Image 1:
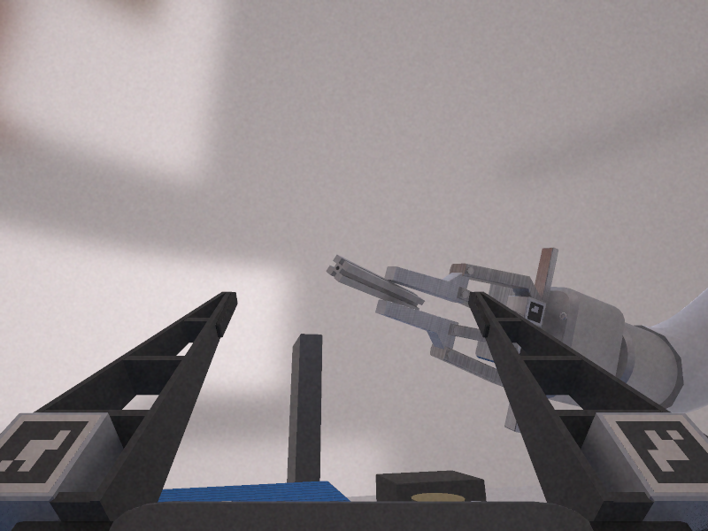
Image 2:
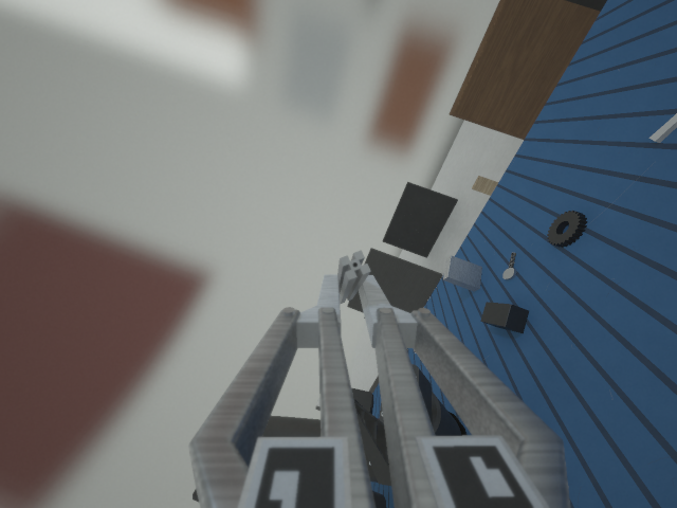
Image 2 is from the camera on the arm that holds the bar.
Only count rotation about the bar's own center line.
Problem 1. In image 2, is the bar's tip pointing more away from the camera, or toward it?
away
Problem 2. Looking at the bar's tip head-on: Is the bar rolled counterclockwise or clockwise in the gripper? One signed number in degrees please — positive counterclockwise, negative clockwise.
-22
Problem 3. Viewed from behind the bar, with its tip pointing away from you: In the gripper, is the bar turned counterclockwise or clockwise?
counterclockwise
